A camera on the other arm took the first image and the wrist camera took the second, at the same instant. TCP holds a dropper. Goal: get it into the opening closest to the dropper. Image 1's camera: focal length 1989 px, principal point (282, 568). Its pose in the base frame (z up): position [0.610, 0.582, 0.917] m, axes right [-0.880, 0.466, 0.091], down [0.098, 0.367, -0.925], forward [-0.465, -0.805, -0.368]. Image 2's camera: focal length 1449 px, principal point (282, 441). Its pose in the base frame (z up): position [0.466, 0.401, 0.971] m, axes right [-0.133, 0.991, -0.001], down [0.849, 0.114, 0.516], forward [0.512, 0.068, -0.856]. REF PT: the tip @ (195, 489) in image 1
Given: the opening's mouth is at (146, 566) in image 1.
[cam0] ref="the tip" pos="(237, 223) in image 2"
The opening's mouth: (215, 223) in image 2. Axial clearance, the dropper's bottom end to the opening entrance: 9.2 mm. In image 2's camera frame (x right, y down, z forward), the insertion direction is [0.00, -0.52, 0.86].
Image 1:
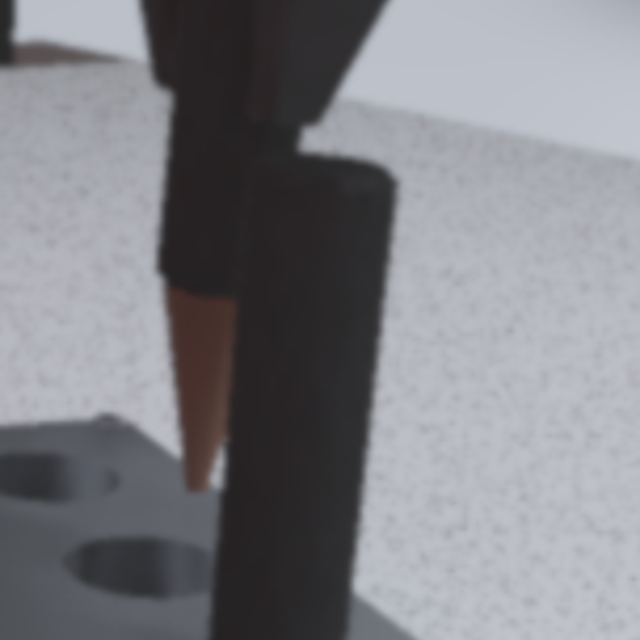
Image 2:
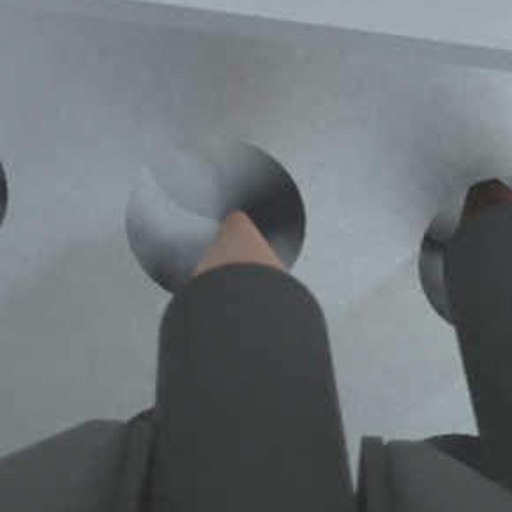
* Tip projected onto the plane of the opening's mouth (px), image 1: (189, 569)
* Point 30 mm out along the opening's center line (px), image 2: (201, 365)

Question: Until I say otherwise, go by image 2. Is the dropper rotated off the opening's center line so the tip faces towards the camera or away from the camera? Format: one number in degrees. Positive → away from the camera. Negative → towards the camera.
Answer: 0.3
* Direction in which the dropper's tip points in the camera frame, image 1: [-0.12, 0.91, 0.40]

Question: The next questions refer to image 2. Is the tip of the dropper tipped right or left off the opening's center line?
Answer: Left

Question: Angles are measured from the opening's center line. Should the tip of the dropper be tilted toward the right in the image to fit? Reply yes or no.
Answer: yes

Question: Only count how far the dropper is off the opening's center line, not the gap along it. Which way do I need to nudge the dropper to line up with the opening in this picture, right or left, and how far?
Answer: Left, 2 mm

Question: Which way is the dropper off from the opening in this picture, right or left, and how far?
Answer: Right, 2 mm
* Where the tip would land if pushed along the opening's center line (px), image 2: (239, 186)
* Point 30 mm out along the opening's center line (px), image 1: (166, 296)
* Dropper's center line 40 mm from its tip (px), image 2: (249, 445)

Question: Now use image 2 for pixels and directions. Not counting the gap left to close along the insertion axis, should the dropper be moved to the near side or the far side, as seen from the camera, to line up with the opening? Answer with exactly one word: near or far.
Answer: far
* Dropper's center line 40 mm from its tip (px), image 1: (237, 116)

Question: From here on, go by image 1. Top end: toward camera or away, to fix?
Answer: away

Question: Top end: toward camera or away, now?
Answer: toward
